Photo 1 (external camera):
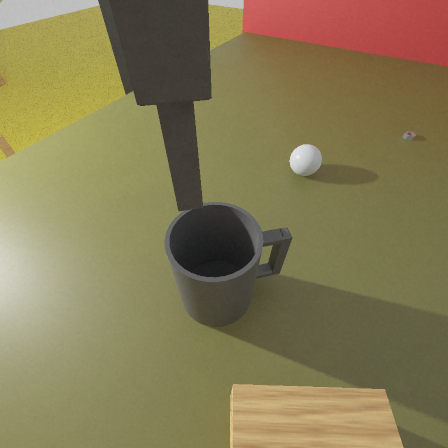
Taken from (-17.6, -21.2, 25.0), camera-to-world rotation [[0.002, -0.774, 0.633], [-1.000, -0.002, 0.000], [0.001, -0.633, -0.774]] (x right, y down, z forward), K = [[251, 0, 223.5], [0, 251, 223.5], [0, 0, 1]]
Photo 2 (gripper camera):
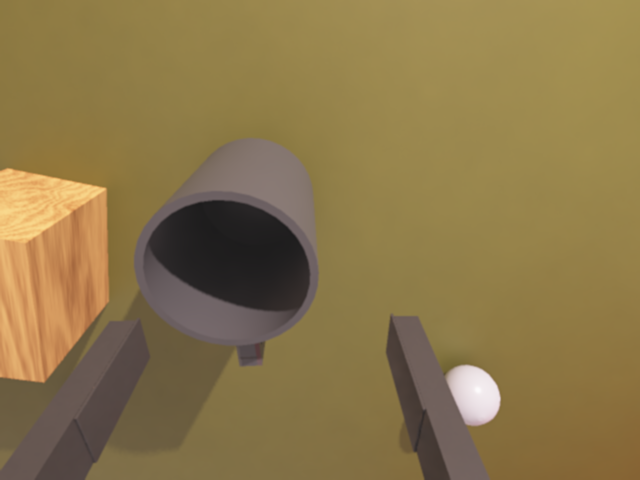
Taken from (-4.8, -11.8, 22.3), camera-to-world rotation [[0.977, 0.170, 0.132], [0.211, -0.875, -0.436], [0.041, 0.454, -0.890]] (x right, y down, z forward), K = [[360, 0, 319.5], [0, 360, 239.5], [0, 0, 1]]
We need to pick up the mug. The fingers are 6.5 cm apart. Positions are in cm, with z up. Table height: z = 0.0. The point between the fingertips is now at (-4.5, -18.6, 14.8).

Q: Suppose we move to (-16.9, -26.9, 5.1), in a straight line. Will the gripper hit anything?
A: Yes

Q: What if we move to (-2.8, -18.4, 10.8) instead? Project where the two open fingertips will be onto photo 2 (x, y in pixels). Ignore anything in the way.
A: (233, 266) and (408, 264)

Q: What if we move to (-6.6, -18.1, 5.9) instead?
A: (171, 195) and (309, 194)

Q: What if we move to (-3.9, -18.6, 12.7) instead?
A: (188, 295) and (390, 292)
